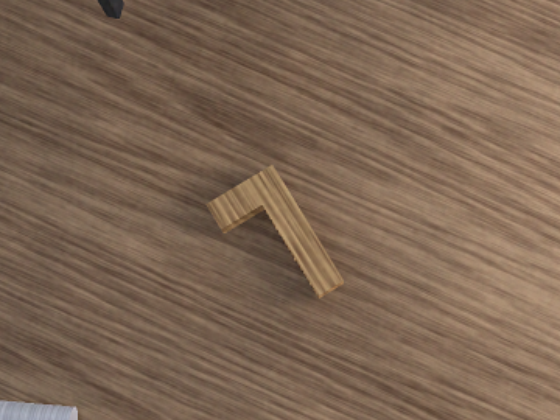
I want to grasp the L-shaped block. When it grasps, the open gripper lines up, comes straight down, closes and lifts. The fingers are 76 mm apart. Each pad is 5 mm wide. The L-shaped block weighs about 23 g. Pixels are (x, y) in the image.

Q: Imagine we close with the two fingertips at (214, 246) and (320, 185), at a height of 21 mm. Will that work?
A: No
